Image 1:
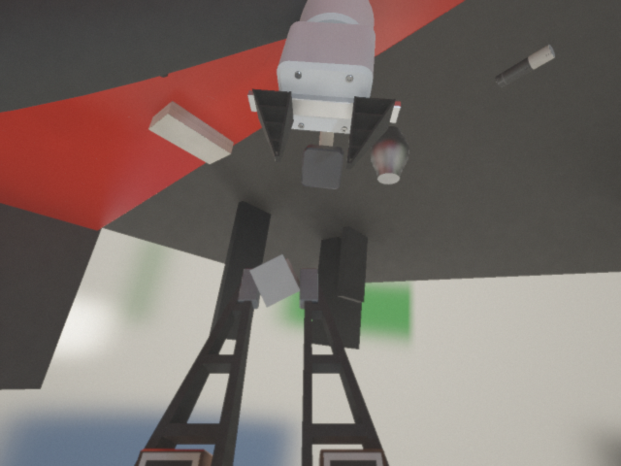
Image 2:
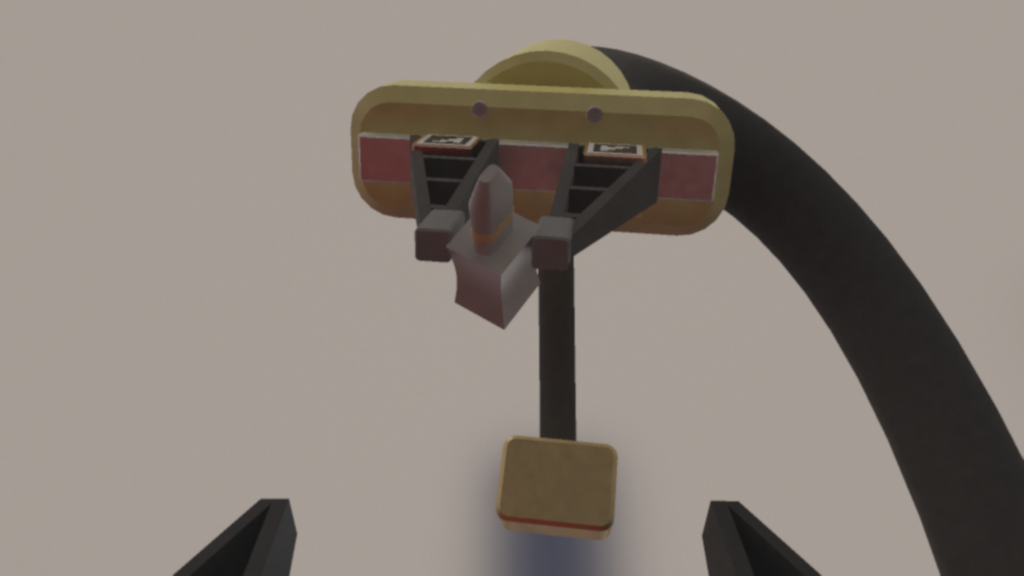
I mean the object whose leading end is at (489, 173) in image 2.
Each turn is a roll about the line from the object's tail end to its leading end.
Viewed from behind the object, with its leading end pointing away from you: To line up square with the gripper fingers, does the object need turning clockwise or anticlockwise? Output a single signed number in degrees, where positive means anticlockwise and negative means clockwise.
-26
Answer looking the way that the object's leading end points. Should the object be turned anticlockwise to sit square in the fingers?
no
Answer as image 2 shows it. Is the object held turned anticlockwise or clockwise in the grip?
clockwise
